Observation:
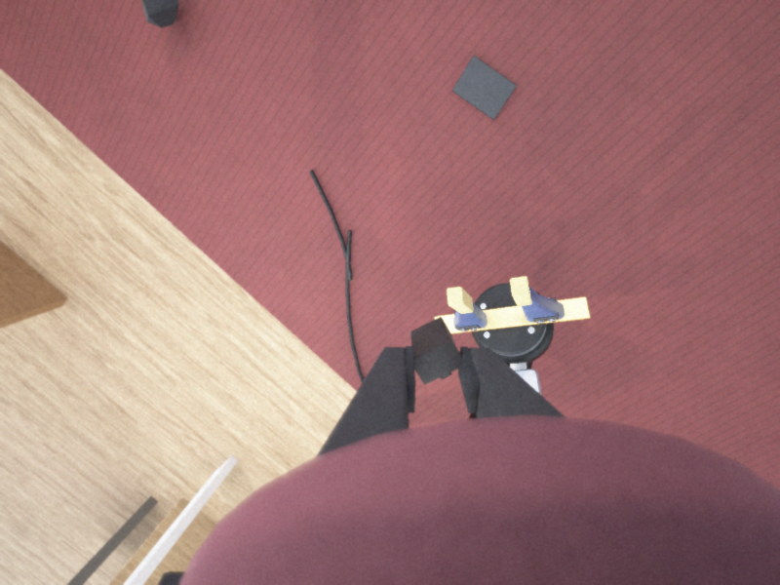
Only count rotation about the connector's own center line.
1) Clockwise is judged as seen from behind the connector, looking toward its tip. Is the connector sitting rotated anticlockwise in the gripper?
yes
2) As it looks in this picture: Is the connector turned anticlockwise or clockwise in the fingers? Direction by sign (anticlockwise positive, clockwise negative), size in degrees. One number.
29.5
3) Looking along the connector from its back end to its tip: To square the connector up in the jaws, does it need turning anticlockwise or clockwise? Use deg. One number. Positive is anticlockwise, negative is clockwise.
-29.5
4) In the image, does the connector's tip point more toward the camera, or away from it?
away
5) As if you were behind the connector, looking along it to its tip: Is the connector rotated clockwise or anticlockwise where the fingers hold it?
anticlockwise
